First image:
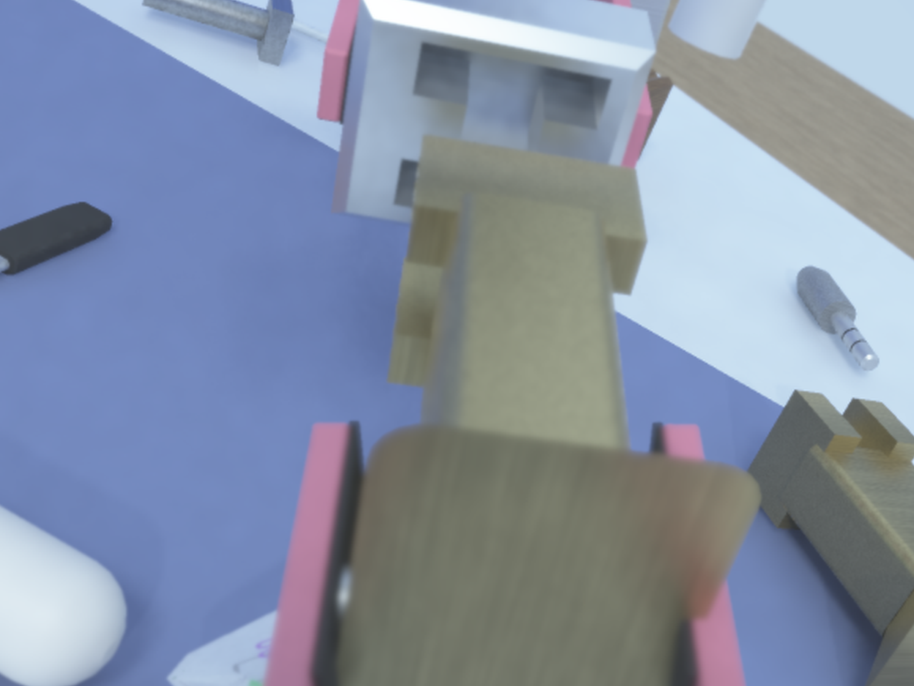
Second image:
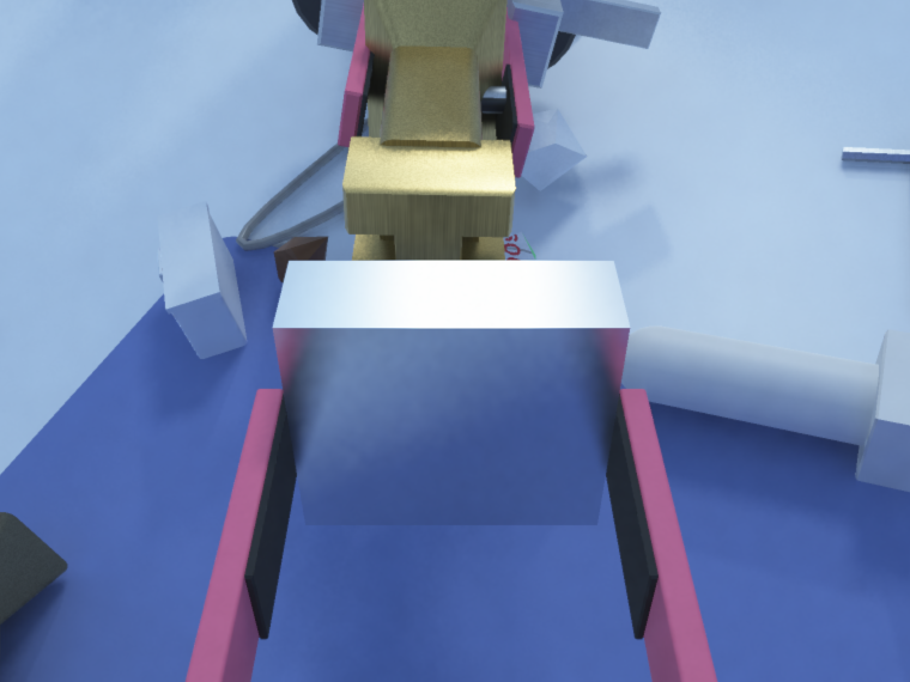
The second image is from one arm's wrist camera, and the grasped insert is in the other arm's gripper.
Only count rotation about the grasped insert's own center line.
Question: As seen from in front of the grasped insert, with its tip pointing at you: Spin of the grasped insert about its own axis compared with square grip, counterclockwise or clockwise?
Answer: counterclockwise
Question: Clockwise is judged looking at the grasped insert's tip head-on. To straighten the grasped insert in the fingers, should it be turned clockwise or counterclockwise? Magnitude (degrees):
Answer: clockwise, 10 degrees
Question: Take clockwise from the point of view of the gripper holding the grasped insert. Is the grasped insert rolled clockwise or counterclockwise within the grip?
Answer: clockwise
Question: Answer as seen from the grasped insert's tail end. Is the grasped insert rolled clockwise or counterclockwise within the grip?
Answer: clockwise
